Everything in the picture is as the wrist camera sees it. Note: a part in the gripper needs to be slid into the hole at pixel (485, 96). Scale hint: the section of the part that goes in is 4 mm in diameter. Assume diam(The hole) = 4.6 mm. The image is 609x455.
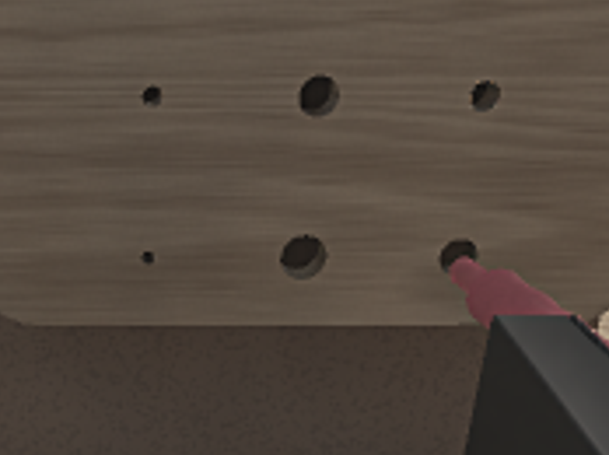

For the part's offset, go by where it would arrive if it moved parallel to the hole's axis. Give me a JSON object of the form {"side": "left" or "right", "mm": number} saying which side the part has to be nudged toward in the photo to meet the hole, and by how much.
{"side": "right", "mm": 9.1}
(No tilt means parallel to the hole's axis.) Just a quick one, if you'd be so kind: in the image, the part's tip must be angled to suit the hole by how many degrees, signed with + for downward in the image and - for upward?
-3°
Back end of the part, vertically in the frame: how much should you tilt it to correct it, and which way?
3°, down
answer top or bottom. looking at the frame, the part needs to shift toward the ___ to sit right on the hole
top
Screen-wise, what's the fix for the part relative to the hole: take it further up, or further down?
Take it further up on the screen.
